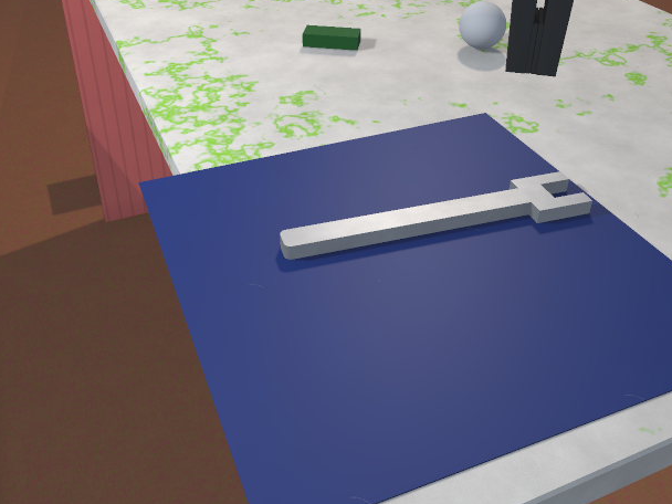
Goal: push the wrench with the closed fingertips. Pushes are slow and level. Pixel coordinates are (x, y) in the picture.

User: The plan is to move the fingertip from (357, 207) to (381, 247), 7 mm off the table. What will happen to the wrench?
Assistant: It slides, and turns counterclockwise by about 20° (seen from above).
